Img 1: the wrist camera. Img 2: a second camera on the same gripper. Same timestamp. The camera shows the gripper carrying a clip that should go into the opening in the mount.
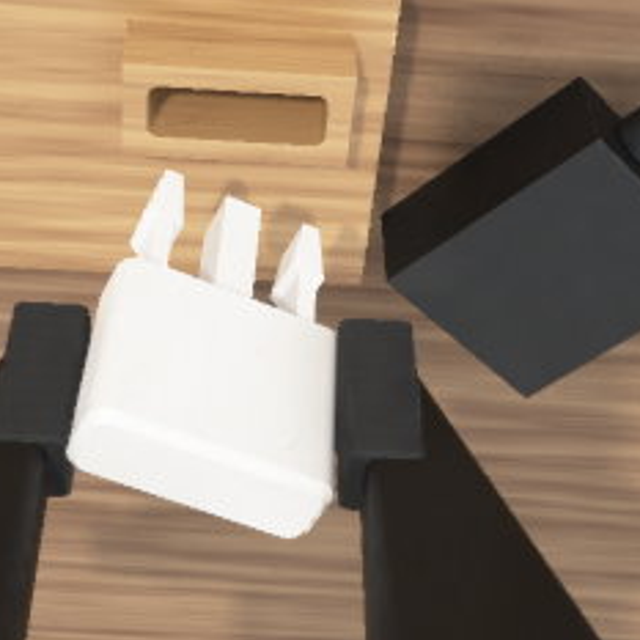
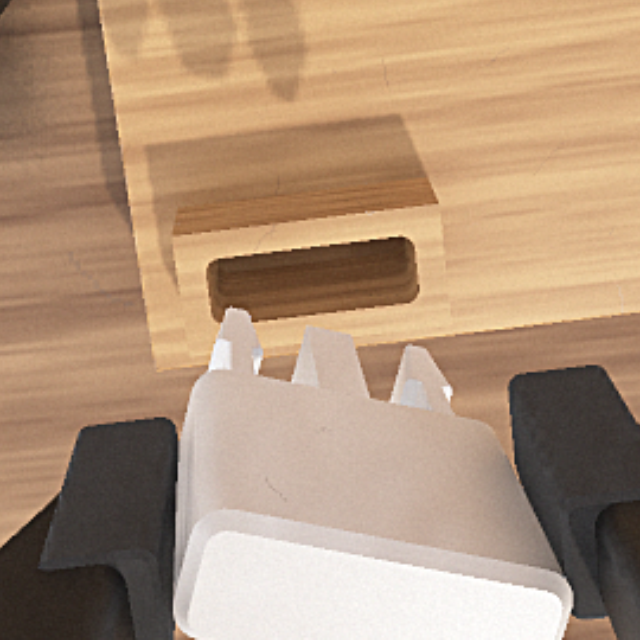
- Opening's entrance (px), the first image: [237, 116]
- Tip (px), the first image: [233, 218]
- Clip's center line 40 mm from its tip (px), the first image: [200, 476]
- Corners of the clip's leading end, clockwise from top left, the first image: [166, 168], [320, 229], [296, 266], [145, 208]
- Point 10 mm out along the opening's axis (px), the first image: [235, 162]
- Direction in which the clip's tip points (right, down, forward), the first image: [0.04, -0.65, 0.76]
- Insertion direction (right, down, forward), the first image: [-0.01, -0.65, 0.76]
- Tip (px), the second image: [319, 359]
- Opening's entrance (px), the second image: [312, 281]
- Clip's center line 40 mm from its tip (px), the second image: [375, 606]
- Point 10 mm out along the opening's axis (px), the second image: [316, 315]
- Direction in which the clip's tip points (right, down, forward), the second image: [-0.06, -0.19, 0.98]
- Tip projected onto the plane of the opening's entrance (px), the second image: [312, 280]
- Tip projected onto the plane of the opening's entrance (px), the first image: [237, 117]
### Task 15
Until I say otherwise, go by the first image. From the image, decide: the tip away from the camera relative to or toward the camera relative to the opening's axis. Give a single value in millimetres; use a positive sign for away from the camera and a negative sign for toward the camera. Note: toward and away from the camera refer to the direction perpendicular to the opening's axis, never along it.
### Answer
0.0
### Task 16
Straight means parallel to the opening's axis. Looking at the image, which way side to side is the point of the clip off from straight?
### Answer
Right
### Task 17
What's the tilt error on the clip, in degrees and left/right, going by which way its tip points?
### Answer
3° right
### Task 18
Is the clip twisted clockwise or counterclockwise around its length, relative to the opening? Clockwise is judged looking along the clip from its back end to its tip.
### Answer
Clockwise
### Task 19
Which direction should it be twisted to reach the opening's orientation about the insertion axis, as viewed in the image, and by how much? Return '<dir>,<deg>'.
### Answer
counterclockwise,21
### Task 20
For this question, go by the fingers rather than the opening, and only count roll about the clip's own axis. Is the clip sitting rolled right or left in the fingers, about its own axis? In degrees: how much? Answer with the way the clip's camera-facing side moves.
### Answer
Right, 21°
